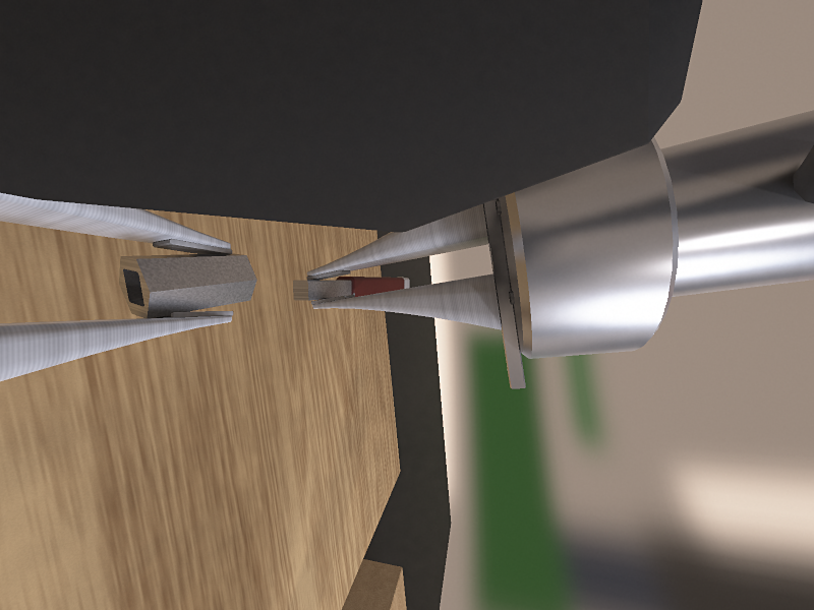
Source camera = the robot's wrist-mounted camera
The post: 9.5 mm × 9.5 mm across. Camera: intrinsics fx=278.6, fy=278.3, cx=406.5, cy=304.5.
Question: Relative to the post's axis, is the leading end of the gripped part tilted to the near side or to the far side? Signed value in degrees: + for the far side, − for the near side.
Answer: -2.9
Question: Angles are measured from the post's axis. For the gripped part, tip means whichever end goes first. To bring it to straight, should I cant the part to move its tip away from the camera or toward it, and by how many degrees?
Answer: Tip away from the camera, 2.9°
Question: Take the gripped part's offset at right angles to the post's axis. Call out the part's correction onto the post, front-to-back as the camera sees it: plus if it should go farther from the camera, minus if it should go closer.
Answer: -2.1 mm
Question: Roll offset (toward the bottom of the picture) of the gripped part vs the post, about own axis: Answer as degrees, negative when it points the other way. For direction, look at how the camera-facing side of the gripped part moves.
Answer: 6.7
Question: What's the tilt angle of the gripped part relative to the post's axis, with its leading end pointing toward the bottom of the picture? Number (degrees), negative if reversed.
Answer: -6.3
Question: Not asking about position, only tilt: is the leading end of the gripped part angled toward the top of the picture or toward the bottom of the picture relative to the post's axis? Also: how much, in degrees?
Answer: up, 6.3°
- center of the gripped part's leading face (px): (241, 276)
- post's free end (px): (300, 290)
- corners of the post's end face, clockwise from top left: (292, 280), (307, 280), (308, 300), (293, 300)
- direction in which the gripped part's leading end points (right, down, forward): [0.46, -0.19, 0.87]
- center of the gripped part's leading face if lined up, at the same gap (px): (245, 292)
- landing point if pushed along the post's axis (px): (296, 277)
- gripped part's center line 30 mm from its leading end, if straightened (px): (140, 275)
